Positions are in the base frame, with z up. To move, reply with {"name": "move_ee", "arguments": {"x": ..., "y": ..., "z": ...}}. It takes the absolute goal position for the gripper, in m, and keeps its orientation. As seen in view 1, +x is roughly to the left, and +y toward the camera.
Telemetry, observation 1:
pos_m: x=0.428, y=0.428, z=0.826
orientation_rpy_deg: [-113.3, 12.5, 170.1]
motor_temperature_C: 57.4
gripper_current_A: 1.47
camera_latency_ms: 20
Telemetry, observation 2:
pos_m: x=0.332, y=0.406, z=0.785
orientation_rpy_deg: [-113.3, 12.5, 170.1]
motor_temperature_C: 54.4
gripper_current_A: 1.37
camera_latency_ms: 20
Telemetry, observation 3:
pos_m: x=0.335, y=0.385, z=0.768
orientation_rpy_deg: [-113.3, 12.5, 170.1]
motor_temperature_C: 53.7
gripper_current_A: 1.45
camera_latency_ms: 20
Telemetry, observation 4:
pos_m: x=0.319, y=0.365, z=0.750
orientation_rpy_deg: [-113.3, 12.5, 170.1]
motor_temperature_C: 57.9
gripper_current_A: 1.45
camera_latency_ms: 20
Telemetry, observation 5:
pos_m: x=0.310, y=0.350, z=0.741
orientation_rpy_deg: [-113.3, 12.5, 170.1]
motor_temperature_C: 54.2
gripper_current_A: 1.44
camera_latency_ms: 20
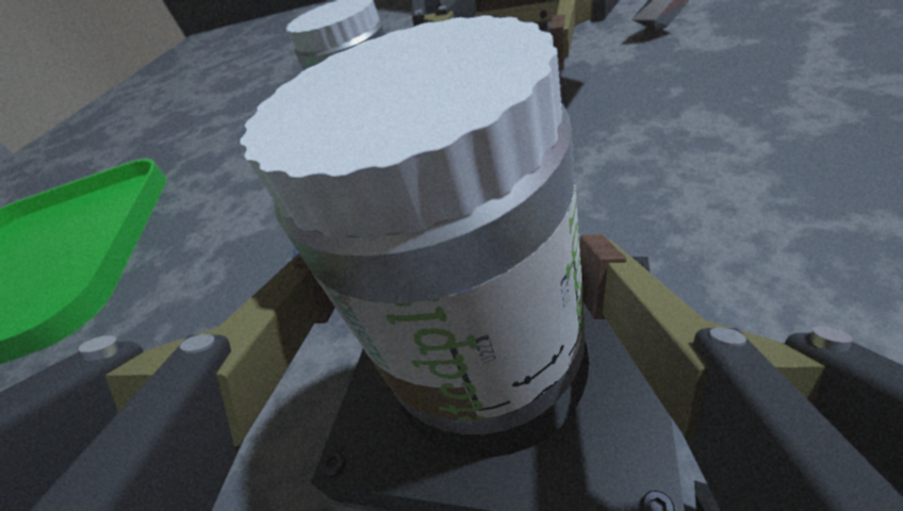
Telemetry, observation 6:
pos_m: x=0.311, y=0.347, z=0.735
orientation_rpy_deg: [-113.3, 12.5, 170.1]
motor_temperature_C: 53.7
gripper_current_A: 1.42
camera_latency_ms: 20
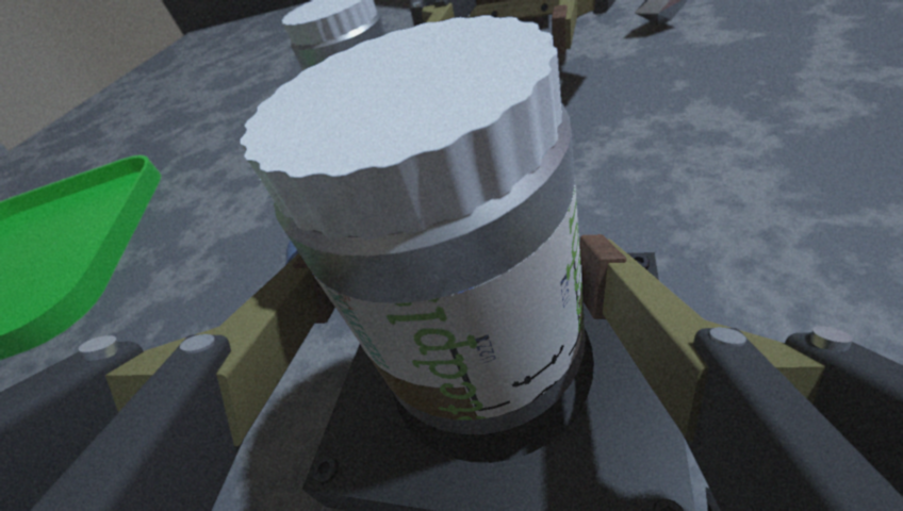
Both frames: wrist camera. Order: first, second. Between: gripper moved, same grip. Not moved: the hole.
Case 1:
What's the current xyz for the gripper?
x=0.311, y=0.347, z=0.735

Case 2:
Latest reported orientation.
[-113.3, 12.5, 170.1]

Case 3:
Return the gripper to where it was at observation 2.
{"name": "move_ee", "arguments": {"x": 0.332, "y": 0.406, "z": 0.785}}
